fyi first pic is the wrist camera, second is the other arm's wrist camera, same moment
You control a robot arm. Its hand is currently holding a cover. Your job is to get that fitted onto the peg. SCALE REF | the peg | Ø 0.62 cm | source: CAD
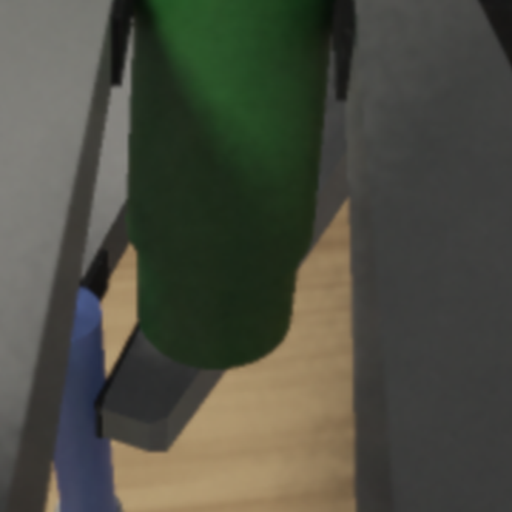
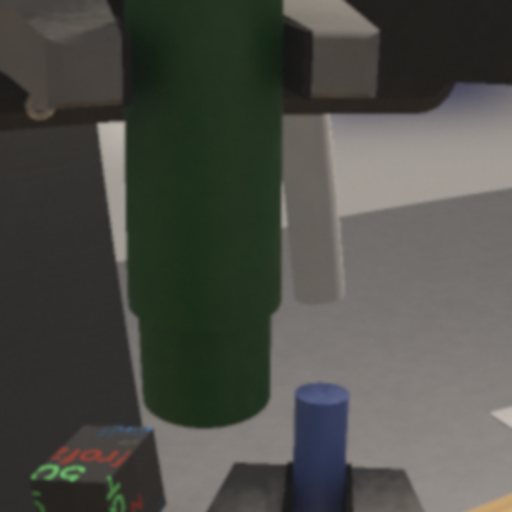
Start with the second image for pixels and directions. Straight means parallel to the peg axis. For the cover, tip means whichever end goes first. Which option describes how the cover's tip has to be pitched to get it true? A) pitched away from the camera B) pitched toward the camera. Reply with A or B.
B
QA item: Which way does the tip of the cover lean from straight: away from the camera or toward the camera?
The tip leans 6° away from the camera.
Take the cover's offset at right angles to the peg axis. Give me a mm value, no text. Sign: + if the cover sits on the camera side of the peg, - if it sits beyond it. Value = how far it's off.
3.3
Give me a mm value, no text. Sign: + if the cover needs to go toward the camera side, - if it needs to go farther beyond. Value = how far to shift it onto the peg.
-3.3
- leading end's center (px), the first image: (214, 313)
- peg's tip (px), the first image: (67, 312)
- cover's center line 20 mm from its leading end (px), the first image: (224, 146)
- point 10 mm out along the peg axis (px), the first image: (60, 242)
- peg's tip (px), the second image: (322, 393)
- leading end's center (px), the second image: (206, 397)
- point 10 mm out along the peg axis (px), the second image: (325, 307)
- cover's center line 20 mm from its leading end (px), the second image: (203, 219)
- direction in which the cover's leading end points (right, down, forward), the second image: [-0.04, 0.86, 0.51]
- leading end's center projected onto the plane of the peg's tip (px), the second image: (206, 404)
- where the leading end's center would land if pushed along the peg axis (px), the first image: (214, 318)
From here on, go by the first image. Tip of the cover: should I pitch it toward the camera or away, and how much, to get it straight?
Away, 5°
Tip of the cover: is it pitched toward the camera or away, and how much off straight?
Toward, 5°
